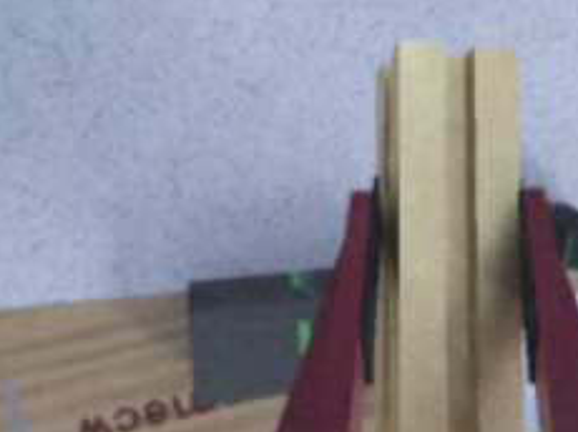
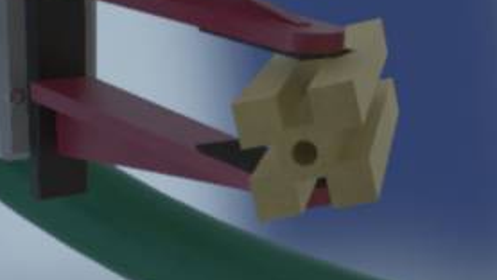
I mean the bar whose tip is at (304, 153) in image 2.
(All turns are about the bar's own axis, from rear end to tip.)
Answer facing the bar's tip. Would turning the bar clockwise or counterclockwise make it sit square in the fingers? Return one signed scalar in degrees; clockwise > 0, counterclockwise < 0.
+16

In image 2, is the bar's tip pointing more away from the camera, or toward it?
Toward

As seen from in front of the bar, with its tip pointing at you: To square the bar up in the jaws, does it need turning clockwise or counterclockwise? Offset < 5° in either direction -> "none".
Clockwise
